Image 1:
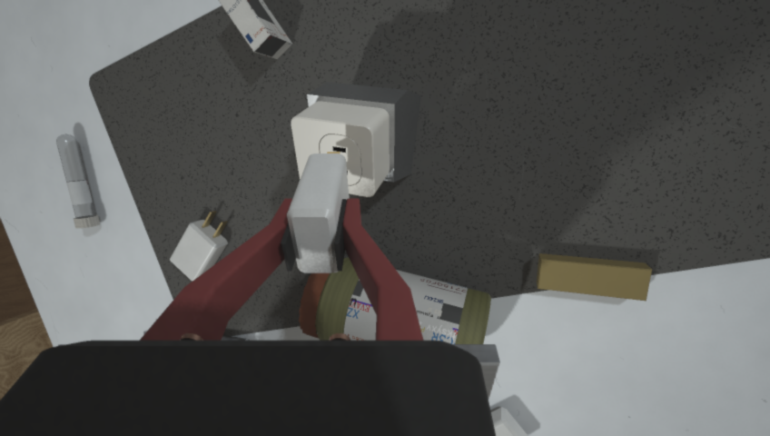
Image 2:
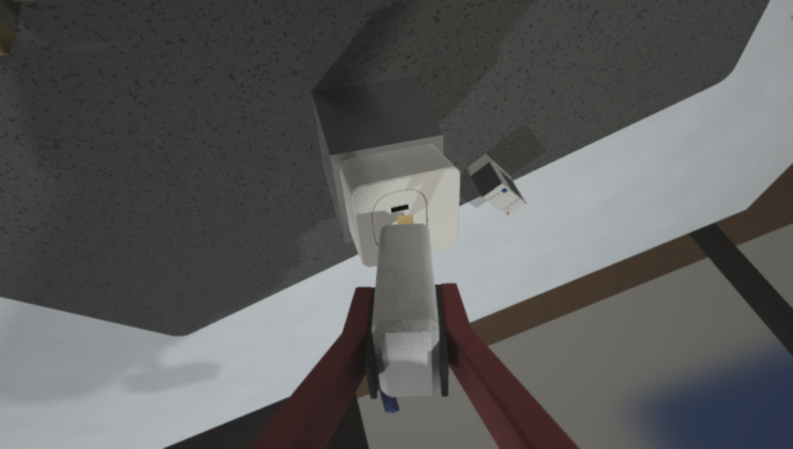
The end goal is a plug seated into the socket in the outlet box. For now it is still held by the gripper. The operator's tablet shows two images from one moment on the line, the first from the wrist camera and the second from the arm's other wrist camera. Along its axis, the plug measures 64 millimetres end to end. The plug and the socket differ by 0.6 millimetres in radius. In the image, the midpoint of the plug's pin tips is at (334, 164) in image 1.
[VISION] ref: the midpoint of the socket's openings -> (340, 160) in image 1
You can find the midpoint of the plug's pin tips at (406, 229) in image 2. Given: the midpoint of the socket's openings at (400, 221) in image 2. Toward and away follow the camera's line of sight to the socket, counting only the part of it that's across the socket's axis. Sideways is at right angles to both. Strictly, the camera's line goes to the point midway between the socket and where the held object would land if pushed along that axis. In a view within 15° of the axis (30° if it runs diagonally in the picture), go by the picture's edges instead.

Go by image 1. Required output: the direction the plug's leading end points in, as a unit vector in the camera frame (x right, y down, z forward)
[0.00, -0.60, 0.80]
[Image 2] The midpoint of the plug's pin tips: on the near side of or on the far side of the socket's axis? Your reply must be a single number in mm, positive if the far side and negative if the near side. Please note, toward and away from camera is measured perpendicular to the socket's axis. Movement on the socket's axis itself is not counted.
0.8
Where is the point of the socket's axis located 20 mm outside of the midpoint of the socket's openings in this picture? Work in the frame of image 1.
(323, 178)
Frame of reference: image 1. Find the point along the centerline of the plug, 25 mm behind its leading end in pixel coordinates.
(328, 190)
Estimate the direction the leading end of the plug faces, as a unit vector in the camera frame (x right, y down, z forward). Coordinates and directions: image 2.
[0.00, -0.57, 0.82]
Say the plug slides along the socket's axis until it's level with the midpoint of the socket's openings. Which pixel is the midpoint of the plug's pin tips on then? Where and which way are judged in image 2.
(402, 222)
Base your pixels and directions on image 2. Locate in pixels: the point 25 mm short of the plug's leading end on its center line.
(406, 269)
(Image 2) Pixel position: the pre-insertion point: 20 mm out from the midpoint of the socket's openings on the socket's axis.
(416, 249)
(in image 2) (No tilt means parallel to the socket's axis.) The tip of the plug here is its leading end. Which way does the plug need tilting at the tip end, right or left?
Left
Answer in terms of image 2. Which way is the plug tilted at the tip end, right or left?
Right
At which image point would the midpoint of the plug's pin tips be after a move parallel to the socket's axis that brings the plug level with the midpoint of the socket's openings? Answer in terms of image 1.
(339, 159)
